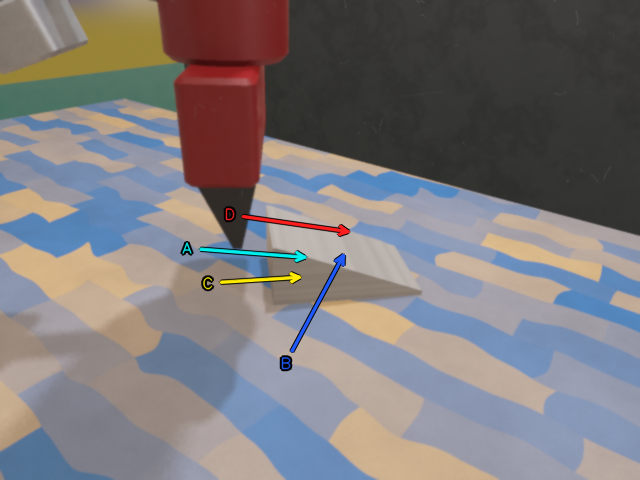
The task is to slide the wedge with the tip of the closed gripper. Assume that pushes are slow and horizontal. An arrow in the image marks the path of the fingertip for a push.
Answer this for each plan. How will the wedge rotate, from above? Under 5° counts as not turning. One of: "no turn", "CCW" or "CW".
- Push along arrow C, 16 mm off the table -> CCW
